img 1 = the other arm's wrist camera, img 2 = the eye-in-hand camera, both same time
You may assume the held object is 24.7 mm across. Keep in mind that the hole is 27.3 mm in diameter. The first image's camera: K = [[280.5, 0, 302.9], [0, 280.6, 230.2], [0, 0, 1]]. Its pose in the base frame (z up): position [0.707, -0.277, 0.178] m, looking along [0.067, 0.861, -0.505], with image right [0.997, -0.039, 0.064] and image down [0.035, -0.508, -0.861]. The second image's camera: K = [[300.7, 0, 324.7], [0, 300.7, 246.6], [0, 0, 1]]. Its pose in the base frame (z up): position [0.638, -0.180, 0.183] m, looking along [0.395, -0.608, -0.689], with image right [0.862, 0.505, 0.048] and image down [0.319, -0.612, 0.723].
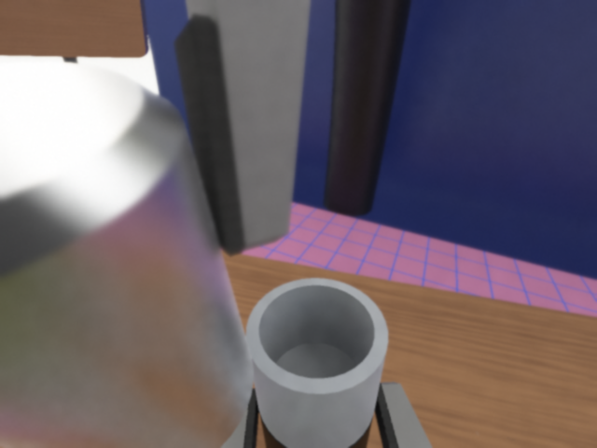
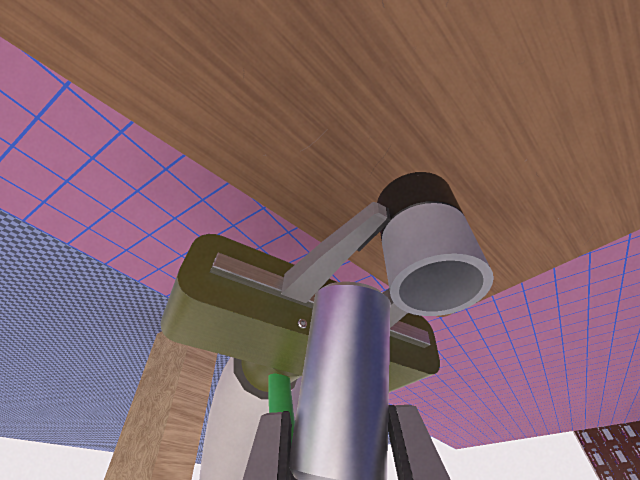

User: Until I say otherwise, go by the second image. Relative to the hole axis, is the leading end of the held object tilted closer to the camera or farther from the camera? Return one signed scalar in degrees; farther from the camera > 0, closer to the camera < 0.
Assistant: -12
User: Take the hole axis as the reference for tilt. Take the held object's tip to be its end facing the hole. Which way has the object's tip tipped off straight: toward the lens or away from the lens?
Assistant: Toward the lens, by 12°.
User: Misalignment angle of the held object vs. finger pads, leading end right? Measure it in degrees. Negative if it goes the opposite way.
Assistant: 10
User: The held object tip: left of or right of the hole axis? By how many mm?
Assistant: left, 28.7 mm
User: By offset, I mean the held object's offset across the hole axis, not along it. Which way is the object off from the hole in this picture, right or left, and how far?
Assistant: Left, 28.7 mm
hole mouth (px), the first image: x=316, y=323
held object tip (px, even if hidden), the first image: x=186, y=386
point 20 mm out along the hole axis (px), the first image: x=316, y=255
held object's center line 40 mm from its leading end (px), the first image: x=51, y=239
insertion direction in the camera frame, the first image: [0.02, 0.86, 0.51]
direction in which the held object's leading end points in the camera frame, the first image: [-0.03, 0.69, 0.72]
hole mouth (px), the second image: x=440, y=288
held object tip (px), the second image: x=352, y=295
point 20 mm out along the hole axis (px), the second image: x=457, y=343
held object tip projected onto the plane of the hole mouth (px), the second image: x=352, y=288
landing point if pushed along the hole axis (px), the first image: x=190, y=395
